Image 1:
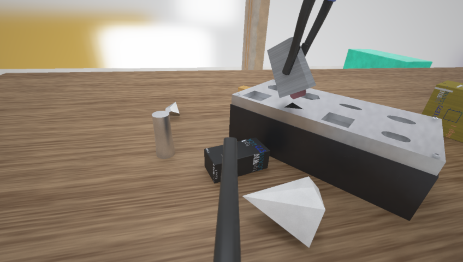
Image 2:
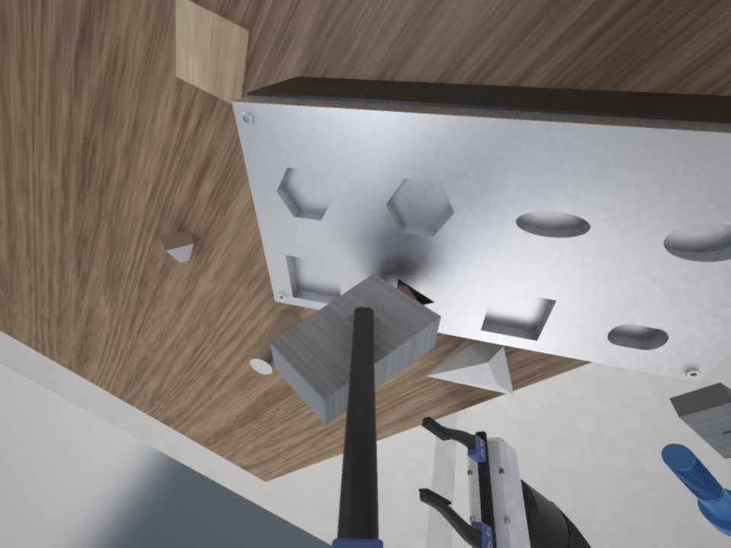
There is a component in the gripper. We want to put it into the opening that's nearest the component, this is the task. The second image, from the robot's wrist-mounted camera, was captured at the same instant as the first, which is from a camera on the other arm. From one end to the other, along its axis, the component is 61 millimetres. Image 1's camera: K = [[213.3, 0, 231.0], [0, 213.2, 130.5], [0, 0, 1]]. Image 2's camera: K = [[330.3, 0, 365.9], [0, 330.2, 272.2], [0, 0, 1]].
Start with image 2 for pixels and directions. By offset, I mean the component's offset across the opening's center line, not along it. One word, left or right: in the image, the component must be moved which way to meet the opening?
left

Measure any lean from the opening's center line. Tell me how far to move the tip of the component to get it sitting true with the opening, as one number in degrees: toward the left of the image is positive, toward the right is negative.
31°

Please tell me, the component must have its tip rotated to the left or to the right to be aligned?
To the left.

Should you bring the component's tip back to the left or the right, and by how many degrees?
The left, 31°

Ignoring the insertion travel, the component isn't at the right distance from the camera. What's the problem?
It's too close to the camera.

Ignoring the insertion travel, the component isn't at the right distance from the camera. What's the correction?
Move it farther from the camera.

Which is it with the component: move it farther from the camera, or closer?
Move it farther from the camera, 6.3 mm.
